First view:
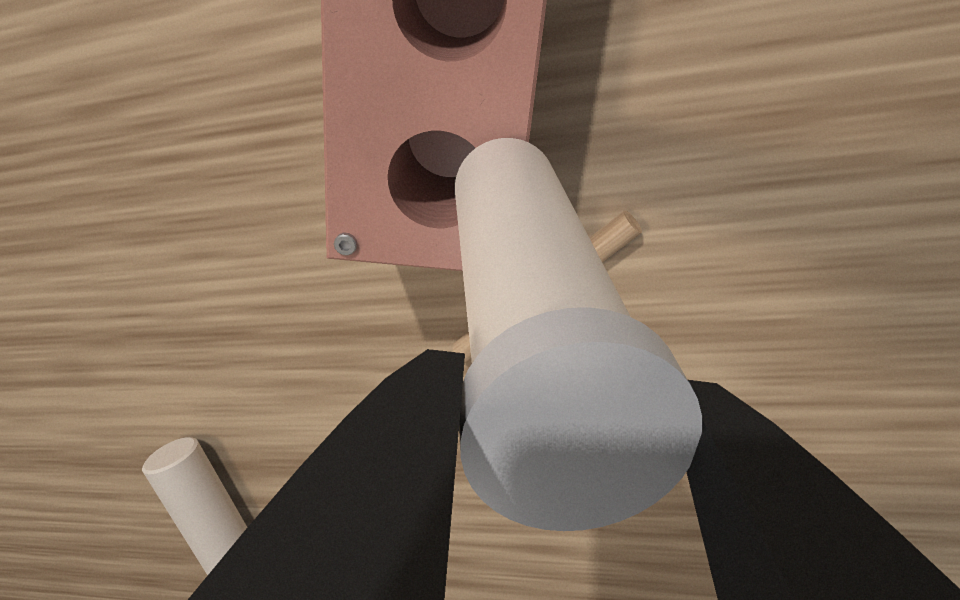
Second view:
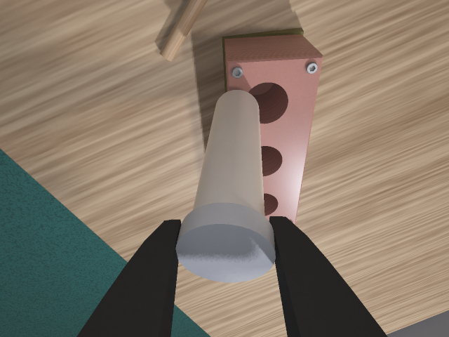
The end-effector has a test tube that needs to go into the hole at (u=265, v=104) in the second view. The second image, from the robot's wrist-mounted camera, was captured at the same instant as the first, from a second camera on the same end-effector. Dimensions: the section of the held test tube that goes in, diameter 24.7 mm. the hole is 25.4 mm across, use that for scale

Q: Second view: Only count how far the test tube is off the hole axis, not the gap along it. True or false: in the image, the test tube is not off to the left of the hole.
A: False
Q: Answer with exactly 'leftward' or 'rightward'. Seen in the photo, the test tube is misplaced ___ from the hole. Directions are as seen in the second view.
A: leftward
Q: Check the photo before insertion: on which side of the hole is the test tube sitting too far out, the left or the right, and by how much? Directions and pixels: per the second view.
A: The left, 16.5 mm
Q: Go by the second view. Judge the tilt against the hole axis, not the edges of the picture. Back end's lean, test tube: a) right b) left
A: b
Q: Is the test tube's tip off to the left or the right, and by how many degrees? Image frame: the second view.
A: The right, 5°
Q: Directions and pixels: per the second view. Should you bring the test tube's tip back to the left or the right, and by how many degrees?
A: The left, 5°
